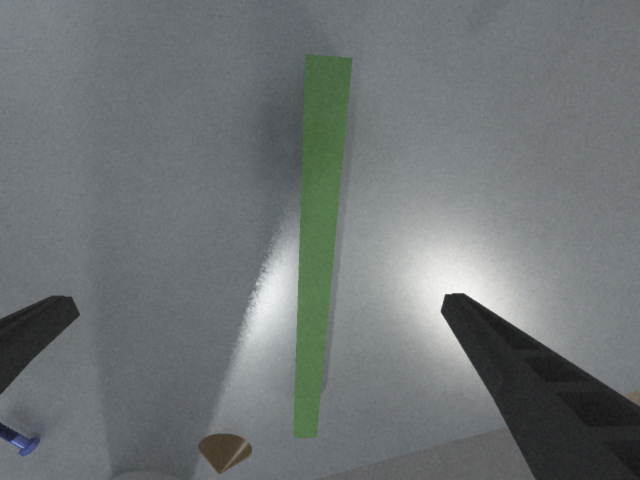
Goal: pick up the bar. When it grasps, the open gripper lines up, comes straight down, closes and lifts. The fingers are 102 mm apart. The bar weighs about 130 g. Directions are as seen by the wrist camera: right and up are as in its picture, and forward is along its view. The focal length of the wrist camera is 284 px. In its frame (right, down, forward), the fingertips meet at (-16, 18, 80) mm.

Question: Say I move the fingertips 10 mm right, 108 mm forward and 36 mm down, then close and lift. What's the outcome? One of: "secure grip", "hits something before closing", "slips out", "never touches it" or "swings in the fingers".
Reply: secure grip

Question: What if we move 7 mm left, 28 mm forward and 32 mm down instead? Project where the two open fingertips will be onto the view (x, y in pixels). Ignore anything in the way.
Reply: (121, 373) and (391, 369)

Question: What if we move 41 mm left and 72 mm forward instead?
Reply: (115, 274) and (308, 273)
